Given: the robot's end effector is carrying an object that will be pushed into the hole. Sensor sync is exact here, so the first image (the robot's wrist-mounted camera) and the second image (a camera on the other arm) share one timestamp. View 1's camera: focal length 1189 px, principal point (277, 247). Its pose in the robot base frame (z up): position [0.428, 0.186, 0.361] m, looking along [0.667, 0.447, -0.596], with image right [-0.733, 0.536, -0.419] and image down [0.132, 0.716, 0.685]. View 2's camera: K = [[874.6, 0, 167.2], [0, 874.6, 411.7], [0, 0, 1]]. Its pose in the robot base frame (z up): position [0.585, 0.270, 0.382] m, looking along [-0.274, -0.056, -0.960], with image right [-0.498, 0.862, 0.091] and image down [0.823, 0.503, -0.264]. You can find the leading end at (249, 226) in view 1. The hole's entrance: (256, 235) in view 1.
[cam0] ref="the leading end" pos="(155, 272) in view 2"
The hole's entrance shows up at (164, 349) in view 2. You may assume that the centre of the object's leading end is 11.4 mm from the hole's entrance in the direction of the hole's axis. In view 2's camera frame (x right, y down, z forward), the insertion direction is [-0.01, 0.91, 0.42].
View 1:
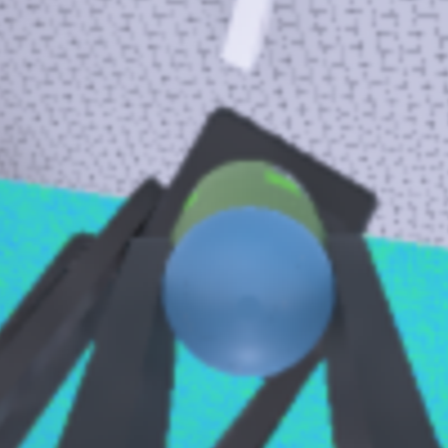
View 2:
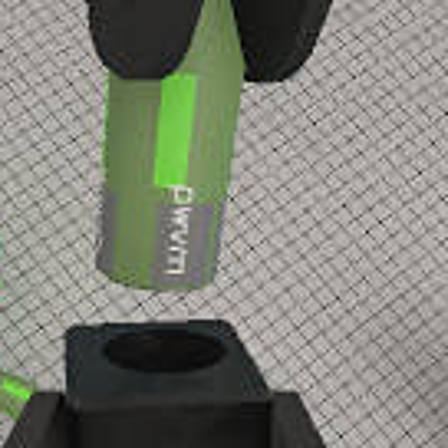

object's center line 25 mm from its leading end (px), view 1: (249, 255)
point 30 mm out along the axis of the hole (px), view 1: (243, 247)
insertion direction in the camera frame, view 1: [0.04, -0.05, 1.00]
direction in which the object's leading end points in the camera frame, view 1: [-0.02, -0.14, 0.99]
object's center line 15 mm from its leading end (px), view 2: (166, 165)
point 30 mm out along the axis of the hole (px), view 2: (165, 138)
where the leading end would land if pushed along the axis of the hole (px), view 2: (155, 346)
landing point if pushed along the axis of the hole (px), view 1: (254, 223)
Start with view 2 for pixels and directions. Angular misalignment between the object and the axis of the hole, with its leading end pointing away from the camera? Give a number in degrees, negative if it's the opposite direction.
2
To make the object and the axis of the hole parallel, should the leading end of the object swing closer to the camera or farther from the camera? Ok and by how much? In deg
2 degrees closer
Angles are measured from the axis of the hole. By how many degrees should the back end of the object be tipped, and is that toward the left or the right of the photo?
6°, toward the left.
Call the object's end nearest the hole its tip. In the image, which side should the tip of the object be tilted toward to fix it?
Right
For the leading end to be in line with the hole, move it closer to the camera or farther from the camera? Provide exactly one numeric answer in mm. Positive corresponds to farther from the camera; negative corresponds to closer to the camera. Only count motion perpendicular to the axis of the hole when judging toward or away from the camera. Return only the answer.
-1
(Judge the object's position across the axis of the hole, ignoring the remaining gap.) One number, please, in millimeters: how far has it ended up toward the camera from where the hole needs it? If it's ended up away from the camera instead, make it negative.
-1 mm
